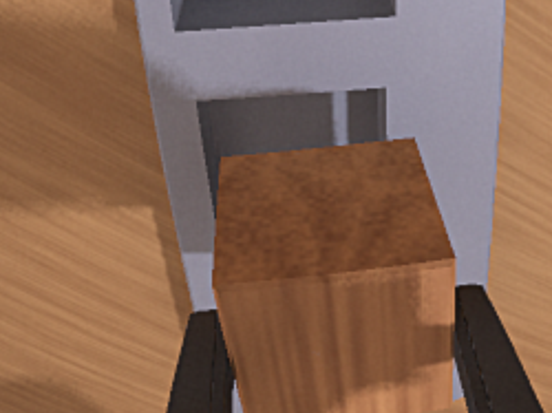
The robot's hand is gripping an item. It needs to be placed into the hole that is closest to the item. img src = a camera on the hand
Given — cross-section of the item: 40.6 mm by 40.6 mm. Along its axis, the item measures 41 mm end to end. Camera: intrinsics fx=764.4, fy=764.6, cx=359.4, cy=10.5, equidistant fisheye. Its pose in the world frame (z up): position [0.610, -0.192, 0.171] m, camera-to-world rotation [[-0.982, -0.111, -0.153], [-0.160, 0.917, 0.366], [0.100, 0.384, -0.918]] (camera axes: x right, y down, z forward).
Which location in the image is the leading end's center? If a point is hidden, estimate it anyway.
(325, 222)

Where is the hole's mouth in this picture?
(297, 173)

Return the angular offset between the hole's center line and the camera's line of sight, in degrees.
35°

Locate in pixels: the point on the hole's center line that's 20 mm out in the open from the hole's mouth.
(300, 225)

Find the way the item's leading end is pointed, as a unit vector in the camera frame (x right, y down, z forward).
[-0.11, -0.37, 0.92]

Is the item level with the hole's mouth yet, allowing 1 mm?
No

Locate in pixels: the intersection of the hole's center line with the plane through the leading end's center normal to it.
(299, 215)

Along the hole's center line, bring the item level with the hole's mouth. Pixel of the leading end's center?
(321, 180)

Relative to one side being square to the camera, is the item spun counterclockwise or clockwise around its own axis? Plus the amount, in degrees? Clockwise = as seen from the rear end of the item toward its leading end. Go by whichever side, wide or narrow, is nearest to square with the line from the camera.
Clockwise, 1°

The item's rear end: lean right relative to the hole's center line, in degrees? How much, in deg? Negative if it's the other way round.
1

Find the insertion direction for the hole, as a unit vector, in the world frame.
[0.00, 0.00, -1.00]

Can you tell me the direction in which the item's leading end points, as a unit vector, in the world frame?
[0.01, 0.02, -1.00]

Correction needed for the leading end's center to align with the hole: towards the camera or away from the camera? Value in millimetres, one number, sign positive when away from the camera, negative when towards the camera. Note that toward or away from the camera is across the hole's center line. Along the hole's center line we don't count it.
-2.5

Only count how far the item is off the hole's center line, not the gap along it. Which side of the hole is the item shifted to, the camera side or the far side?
The far side, 2.5 mm.

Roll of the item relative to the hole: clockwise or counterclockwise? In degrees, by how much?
Counterclockwise, 1°

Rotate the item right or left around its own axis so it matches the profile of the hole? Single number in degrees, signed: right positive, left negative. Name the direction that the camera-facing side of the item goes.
1

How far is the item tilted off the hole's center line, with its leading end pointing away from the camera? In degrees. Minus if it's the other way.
1
